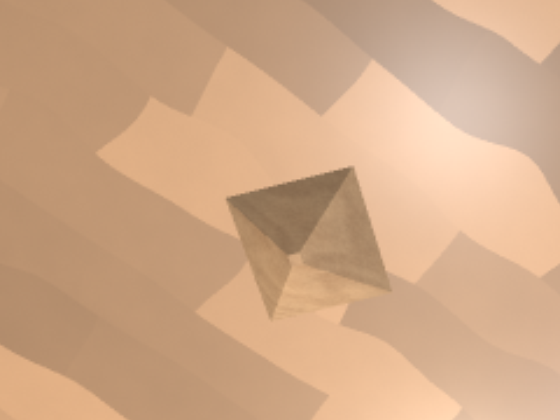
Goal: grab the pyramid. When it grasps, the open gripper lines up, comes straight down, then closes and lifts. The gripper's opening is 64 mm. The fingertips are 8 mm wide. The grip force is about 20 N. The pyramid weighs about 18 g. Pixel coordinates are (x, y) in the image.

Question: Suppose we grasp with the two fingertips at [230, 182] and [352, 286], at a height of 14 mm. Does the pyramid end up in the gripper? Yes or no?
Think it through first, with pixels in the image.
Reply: Way in: clear.
The fingers overlap it by 12 mm from their tips.
They meet a corner or a slope.
That's too steep for friction to hold.
Answer: No
